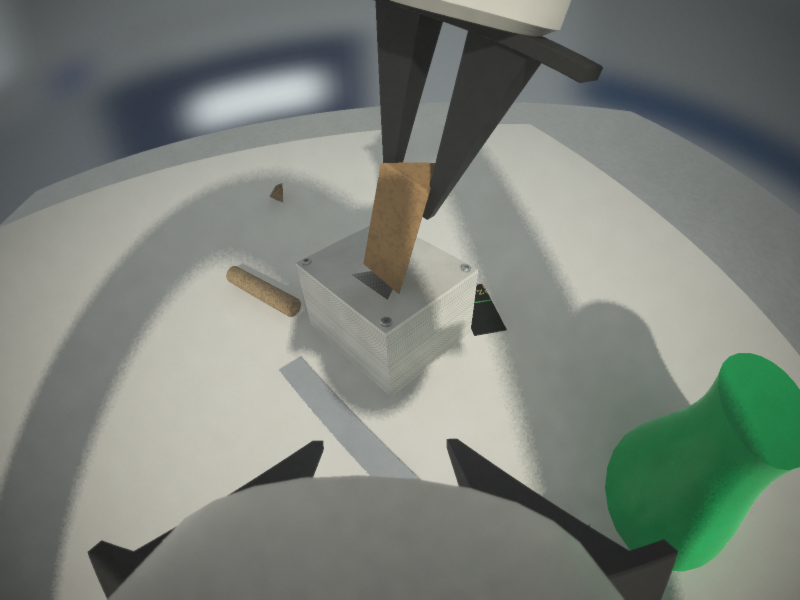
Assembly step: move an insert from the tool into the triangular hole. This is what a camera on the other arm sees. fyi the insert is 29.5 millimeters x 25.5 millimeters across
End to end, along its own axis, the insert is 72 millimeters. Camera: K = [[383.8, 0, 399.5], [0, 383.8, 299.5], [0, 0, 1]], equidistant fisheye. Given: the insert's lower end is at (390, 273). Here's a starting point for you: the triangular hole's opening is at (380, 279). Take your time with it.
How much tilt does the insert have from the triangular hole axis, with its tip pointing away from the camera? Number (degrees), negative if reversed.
11.9
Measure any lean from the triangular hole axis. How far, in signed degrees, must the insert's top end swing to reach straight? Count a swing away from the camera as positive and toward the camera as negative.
+11.9°
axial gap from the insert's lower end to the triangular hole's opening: 4.9 mm
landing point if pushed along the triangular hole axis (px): (391, 279)
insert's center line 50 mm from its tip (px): (407, 208)
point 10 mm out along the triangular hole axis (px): (379, 265)
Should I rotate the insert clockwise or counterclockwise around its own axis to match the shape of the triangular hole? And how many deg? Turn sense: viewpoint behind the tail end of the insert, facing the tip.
clockwise, 4.5°
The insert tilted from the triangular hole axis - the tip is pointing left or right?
left
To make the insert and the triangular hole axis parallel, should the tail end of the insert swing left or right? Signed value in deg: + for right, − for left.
-11.4
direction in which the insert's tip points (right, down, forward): [-0.18, 0.60, 0.78]
